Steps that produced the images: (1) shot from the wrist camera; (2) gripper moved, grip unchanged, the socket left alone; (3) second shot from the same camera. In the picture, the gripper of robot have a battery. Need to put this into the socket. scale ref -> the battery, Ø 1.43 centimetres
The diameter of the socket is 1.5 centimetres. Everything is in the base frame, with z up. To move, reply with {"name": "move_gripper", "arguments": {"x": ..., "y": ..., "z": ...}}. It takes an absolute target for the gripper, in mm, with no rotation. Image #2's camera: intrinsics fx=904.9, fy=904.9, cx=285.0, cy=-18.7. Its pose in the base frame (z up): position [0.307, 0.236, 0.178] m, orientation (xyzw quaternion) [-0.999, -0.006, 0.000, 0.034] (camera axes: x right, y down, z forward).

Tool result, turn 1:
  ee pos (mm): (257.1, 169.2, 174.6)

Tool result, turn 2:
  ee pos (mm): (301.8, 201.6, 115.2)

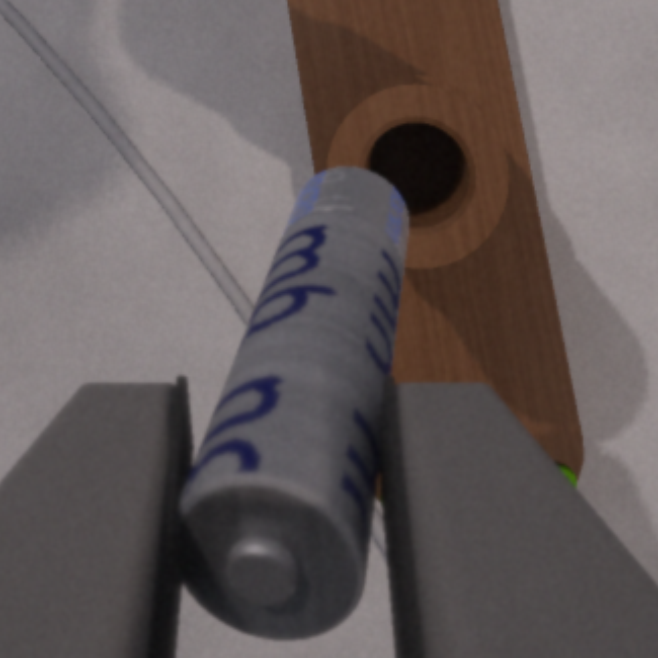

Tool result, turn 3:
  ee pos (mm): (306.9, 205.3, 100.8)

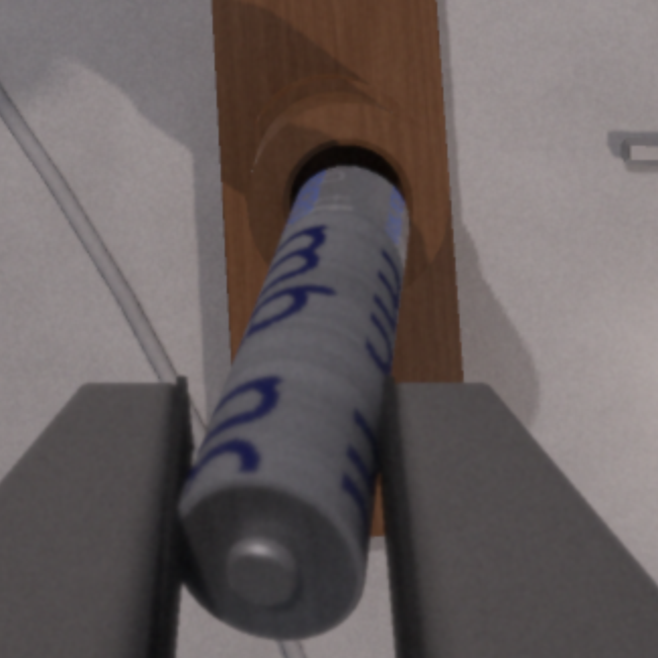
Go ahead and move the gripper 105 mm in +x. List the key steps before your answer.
Now at (306.9, 205.3, 100.8)
Move by (105.0, 0.0, 0.0)
x: 306.9 + 105.0 = 411.9
y: 205.3 + 0.0 = 205.3
z: 100.8 + 0.0 = 100.8
=> {"name": "move_gripper", "arguments": {"x": 411.9, "y": 205.3, "z": 100.8}}
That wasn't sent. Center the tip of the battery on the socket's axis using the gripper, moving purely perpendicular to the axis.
{"name": "move_gripper", "arguments": {"x": 306.8, "y": 206.3, "z": 100.8}}
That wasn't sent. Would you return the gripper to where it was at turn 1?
{"name": "move_gripper", "arguments": {"x": 257.1, "y": 169.2, "z": 174.6}}
